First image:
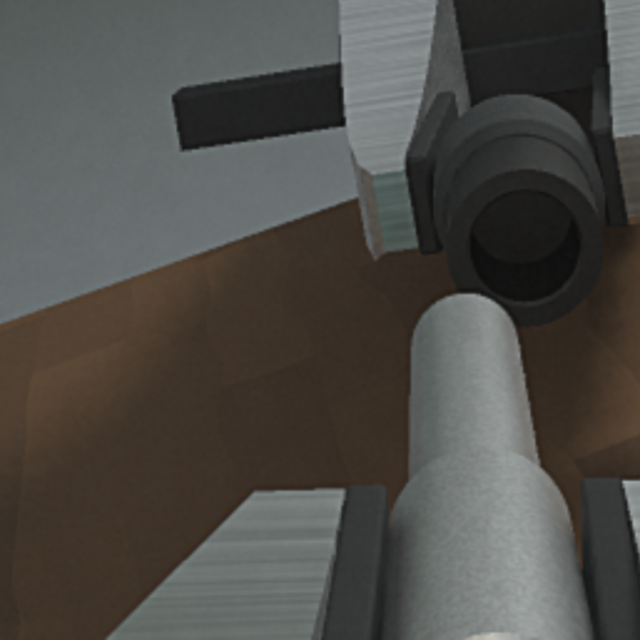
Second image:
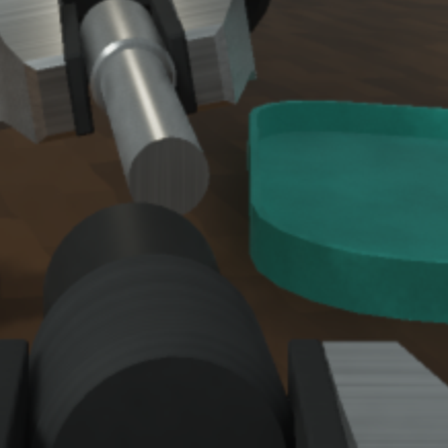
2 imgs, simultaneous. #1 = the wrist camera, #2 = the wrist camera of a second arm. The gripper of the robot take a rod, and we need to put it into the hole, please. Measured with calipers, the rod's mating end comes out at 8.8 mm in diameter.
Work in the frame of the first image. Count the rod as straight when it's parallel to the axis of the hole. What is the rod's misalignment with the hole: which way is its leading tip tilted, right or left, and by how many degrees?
Left, 1.5 degrees

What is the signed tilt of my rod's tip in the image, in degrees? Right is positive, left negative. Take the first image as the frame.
-1.5°

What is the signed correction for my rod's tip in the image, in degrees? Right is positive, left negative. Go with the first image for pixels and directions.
1.5°

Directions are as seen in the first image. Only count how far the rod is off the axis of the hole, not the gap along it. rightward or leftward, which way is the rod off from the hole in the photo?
leftward

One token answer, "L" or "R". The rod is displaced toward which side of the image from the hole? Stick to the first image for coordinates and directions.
L

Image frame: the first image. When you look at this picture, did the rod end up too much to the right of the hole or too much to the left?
left

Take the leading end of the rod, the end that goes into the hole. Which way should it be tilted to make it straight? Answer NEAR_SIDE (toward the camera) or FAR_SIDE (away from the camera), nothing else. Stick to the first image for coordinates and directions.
NEAR_SIDE

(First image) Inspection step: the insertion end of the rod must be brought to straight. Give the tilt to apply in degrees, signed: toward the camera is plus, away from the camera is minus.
1.8°
